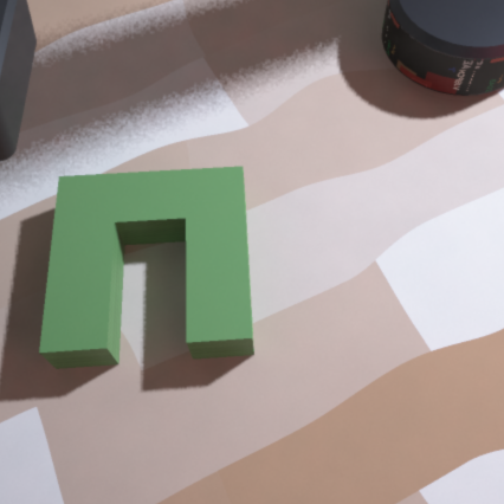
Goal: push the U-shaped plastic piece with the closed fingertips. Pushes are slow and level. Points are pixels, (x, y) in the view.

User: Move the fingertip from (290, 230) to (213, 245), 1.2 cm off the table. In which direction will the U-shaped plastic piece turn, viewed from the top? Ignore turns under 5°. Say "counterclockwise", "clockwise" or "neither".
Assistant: neither
